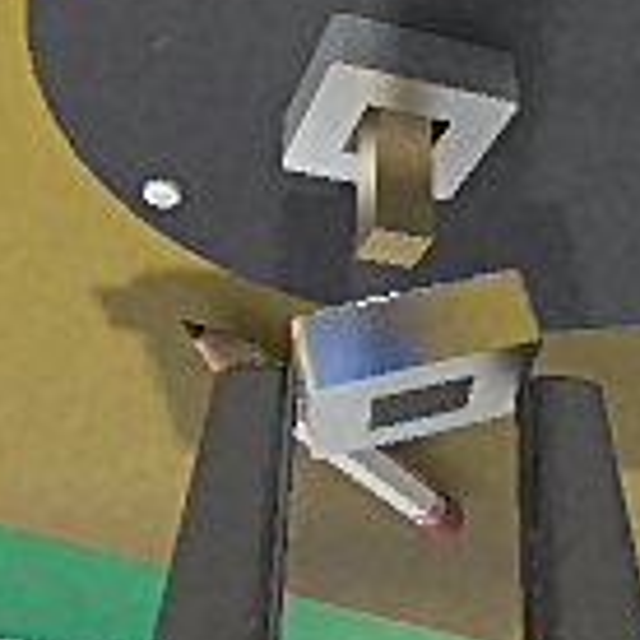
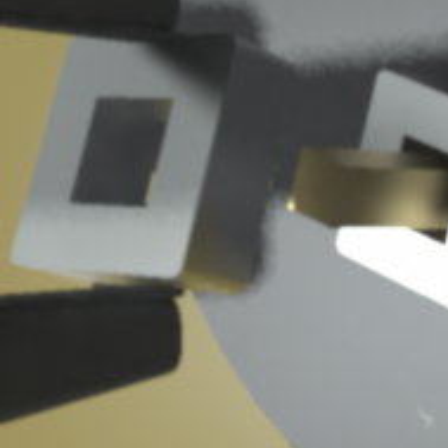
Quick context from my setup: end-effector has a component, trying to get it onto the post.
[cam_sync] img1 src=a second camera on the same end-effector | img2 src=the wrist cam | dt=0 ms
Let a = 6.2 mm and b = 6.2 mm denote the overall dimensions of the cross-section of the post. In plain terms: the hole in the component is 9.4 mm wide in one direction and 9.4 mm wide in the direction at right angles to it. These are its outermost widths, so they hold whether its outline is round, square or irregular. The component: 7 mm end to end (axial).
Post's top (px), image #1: (393, 248)
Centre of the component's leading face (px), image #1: (402, 334)
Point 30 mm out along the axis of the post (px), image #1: (389, 555)
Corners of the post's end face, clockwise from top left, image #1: (374, 228), (433, 239), (411, 267), (355, 257)
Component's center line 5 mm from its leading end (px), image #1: (415, 385)
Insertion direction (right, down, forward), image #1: [0.01, -0.83, 0.56]
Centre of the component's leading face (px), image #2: (190, 174)
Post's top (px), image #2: (317, 187)
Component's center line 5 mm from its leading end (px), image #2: (140, 157)
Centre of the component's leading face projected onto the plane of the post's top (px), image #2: (293, 178)
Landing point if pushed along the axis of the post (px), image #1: (402, 233)
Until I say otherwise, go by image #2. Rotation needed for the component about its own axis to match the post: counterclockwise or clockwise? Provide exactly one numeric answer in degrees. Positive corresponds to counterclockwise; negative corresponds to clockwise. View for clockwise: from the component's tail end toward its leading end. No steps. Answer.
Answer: -17
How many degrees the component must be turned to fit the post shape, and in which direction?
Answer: 17° clockwise
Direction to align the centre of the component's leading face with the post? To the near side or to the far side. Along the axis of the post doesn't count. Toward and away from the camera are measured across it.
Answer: Near side
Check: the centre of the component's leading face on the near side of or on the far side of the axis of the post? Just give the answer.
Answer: Far side
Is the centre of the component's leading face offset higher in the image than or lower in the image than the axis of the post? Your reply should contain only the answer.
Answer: Higher
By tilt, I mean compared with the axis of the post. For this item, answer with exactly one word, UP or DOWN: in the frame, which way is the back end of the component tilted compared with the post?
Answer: UP
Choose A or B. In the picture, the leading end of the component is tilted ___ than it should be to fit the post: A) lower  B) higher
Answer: A
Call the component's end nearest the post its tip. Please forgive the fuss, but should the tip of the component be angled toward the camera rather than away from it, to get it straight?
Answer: Yes
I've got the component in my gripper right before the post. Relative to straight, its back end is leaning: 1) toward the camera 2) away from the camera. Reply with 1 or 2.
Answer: 1
